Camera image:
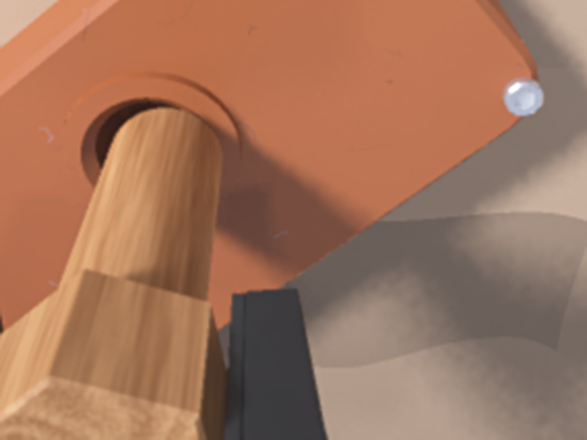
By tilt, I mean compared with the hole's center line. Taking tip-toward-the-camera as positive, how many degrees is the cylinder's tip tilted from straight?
-6 degrees

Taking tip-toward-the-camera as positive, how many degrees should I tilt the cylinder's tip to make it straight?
6 degrees

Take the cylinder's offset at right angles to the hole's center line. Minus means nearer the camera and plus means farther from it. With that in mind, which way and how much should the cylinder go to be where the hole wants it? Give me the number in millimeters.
+2.1 mm

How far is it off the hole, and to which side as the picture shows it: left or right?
2.6 mm to the right

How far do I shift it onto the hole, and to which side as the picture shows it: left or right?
2.6 mm to the left

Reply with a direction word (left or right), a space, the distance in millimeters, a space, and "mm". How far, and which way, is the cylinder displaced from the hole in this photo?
right 2.6 mm
